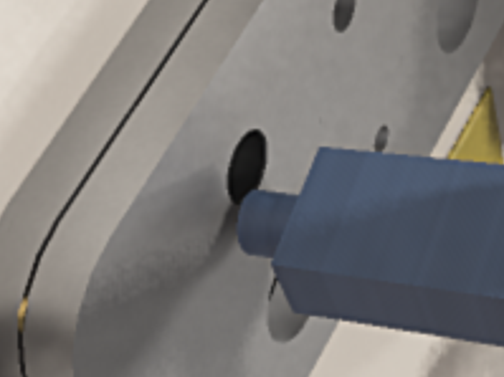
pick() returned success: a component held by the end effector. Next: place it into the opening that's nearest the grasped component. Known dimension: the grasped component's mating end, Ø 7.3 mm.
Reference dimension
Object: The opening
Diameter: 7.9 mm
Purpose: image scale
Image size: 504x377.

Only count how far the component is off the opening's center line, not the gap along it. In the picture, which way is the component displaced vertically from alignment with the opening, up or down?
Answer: Down
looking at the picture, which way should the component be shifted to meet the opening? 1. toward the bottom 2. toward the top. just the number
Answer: 2
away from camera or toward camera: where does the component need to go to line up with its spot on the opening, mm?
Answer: toward camera, 1.2 mm
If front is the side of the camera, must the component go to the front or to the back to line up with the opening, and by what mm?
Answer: To the front, 1.2 mm.
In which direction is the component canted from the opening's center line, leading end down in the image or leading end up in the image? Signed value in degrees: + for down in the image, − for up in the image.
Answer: 8
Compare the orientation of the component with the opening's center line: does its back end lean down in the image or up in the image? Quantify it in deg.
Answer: 8° up
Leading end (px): (251,222)
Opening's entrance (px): (247,167)
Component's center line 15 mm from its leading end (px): (378,238)
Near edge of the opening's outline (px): (231,161)
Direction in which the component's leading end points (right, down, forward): [-0.91, -0.11, 0.40]
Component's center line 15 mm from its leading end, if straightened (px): (372,257)
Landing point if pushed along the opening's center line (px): (238,218)
